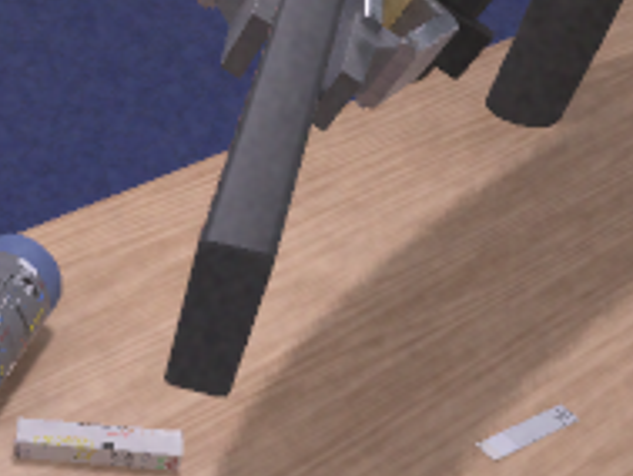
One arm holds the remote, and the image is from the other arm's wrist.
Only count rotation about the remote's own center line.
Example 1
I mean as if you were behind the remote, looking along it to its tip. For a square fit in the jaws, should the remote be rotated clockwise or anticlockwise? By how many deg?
Anticlockwise, 20 degrees

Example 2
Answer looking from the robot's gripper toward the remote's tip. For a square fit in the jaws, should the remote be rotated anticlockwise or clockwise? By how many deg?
Anticlockwise, 20 degrees

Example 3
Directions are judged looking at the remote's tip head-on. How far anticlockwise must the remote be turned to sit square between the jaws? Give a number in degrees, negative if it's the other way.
-20
